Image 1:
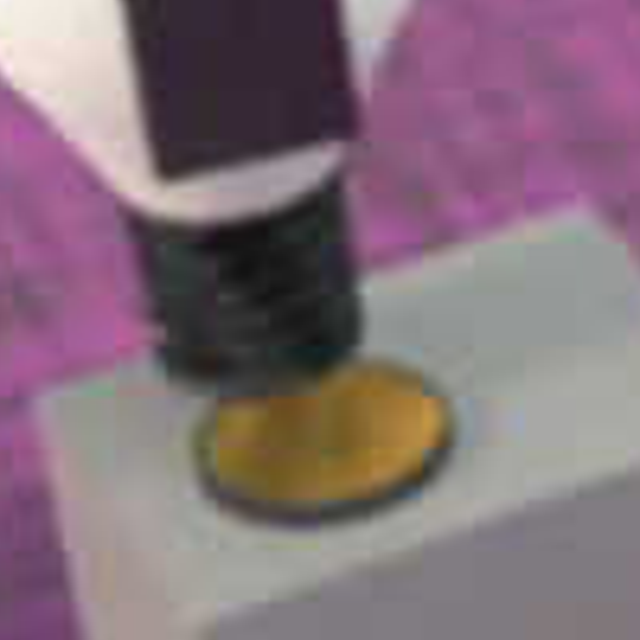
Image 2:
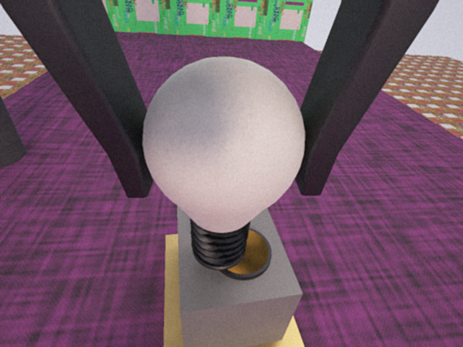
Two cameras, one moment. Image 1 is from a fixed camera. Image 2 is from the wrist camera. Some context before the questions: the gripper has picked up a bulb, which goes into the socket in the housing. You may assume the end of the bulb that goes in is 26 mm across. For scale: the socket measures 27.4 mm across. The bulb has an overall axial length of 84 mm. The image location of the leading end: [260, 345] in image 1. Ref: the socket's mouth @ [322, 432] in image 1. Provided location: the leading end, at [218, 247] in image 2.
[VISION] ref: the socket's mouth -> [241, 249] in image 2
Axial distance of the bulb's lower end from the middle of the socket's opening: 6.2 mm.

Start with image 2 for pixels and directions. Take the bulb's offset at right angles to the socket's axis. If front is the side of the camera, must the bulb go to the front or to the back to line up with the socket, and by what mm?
To the back, 5 mm.
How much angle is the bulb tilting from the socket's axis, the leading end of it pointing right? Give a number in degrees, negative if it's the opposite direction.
0
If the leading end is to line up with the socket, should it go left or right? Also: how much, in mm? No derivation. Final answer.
11 mm right
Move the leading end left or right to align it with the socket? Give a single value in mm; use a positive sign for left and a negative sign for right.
-11
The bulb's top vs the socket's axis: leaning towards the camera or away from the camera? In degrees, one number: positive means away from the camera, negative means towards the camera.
0
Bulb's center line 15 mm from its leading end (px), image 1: [241, 238]
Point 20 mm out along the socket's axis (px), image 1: [297, 290]
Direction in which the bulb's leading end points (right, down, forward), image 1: [0.09, 0.84, 0.53]
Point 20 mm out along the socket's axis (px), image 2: [245, 222]
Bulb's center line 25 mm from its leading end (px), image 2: [220, 209]
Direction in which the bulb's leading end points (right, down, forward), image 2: [-0.06, 0.80, 0.60]
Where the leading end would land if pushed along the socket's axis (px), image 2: [218, 255]
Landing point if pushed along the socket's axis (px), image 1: [268, 388]
